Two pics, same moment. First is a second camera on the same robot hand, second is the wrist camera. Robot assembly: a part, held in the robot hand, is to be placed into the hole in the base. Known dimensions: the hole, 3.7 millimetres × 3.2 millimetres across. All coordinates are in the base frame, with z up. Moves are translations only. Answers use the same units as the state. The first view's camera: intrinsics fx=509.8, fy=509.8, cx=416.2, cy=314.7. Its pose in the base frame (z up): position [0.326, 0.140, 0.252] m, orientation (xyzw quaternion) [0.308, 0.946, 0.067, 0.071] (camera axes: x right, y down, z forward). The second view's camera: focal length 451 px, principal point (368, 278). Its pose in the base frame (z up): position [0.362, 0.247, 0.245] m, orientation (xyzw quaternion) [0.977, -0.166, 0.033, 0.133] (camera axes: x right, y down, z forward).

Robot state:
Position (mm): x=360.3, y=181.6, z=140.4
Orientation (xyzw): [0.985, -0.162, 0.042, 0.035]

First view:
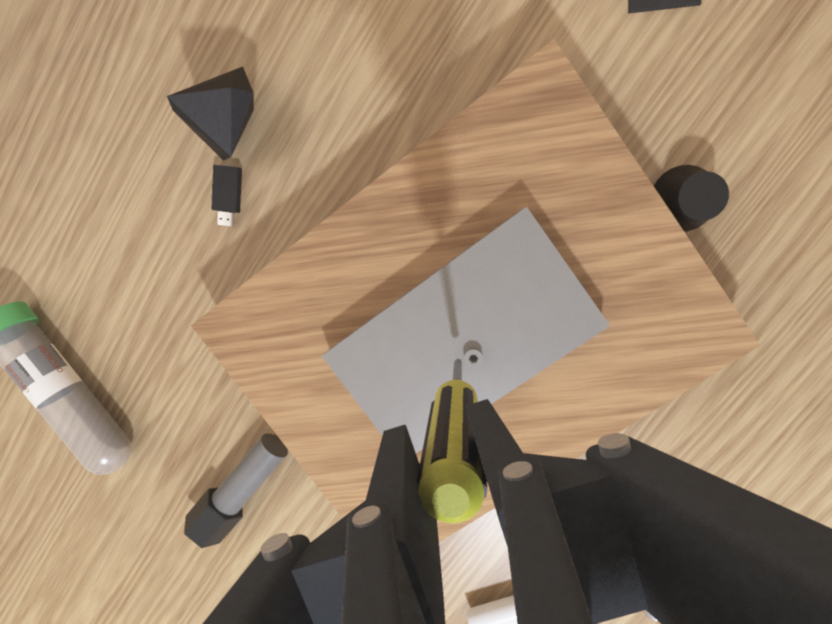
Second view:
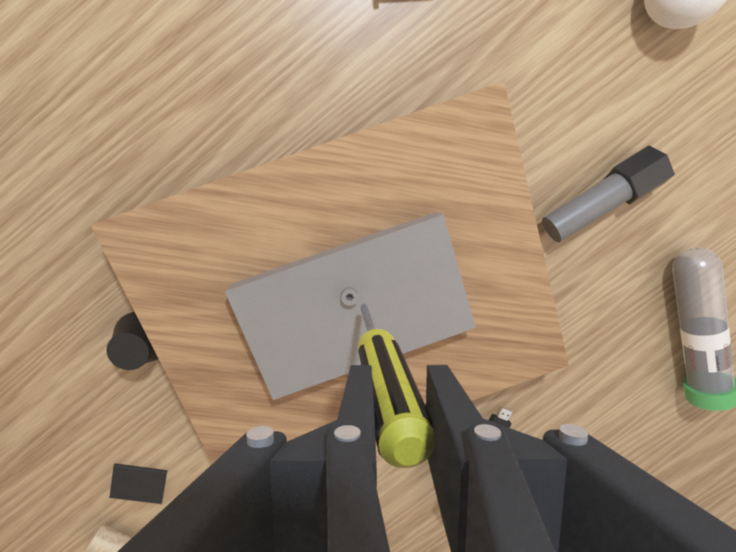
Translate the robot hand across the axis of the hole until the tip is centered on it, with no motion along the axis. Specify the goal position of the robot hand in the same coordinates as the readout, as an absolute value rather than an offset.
x=355.5, y=185.6, z=140.4
